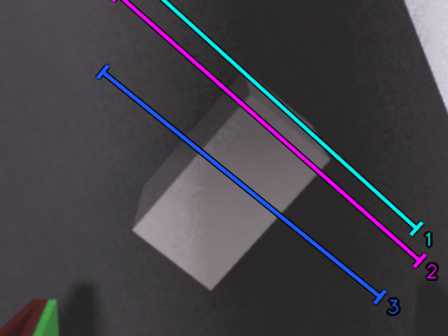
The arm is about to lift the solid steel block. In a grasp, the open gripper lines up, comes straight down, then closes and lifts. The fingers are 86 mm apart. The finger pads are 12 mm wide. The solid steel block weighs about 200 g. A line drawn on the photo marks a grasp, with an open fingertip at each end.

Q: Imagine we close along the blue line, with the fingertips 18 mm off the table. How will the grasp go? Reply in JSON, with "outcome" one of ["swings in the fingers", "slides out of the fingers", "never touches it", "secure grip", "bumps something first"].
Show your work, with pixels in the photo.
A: Open fingertips: (102, 72) and (380, 296)
Way in: clear.
The fingers overlap it by 9 mm from their tips.
Width at the pads: 22 mm
Once gripped, the pads press on it head-on.
Weight: about 200 g
Center of mass: (228, 174), 1 mm horizontally from the middle of where it's gripped
The pads can hold that.
Answer: {"outcome": "secure grip"}
